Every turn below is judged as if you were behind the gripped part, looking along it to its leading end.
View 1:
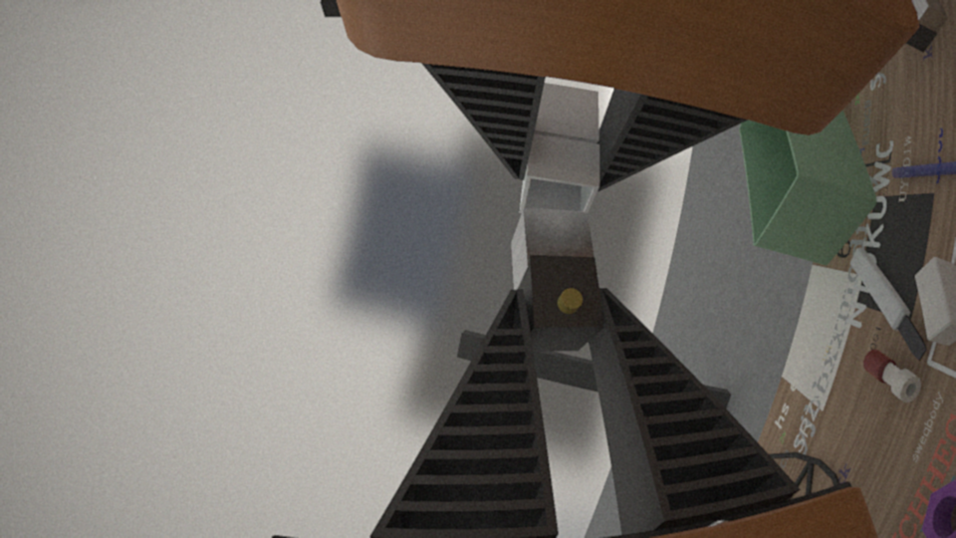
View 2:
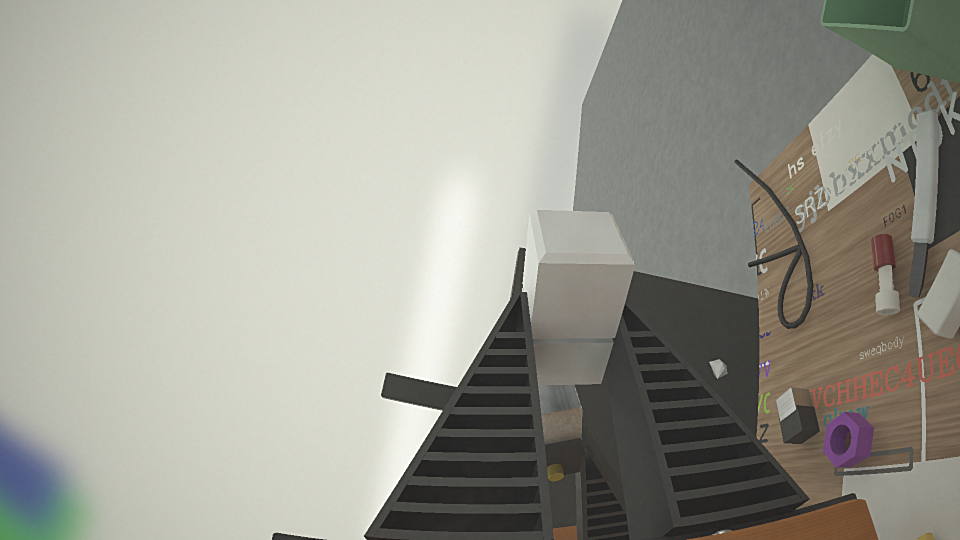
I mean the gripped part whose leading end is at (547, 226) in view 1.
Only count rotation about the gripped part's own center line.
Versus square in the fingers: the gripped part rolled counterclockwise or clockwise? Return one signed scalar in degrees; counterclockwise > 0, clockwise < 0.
-5
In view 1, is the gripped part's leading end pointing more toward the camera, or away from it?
away
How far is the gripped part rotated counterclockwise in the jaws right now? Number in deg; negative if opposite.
-5
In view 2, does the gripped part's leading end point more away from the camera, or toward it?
toward
